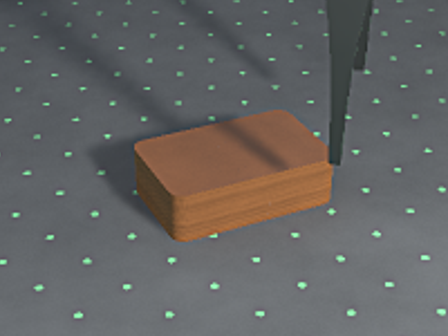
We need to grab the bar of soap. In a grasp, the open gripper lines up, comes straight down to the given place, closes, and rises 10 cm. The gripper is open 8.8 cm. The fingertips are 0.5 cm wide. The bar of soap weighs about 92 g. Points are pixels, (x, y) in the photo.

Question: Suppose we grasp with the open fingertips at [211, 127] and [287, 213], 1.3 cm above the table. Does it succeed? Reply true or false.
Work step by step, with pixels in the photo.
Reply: Way in: clear.
The fingers overlap it by 1.2 cm from their tips.
Width at the pads: 5.4 cm
Once gripped, the pads press on it head-on.
Weight: about 92 g
Center of mass: [233, 172], 0.8 cm horizontally from the middle of where it's gripped
The pads can hold that.
Answer: true
